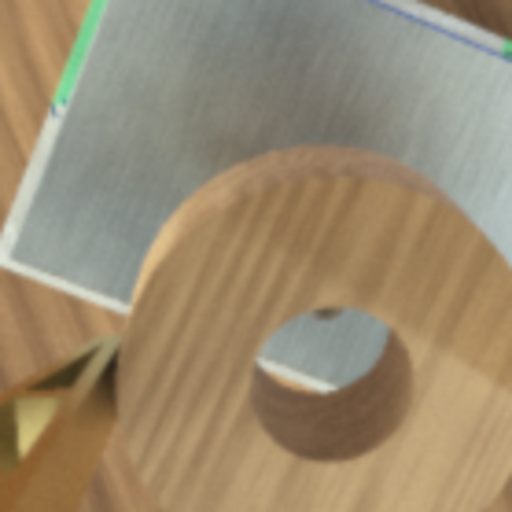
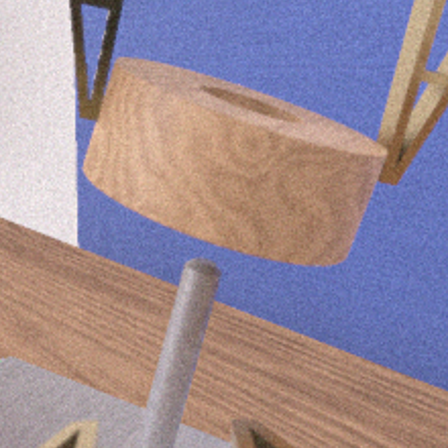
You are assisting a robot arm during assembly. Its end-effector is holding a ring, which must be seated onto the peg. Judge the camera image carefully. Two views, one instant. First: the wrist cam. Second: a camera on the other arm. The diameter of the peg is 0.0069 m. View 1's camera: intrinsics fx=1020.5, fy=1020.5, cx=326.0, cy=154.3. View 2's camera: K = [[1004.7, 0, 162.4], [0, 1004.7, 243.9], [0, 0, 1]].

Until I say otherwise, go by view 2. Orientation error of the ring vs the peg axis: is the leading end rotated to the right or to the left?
left
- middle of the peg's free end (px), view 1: [323, 301]
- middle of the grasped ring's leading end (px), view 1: [318, 325]
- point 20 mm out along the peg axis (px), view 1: [327, 353]
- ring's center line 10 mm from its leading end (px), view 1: [325, 354]
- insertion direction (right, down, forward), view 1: [-0.03, -0.18, 0.98]
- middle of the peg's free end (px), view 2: [205, 261]
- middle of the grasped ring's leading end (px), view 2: [215, 208]
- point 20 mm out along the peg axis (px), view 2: [235, 153]
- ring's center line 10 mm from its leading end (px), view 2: [233, 154]
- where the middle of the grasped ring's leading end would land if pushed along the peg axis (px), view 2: [200, 260]
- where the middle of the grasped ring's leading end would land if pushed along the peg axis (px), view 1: [317, 301]

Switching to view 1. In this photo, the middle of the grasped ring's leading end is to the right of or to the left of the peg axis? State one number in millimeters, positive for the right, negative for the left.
-1

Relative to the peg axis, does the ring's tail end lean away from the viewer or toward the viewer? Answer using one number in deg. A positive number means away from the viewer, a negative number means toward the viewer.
1
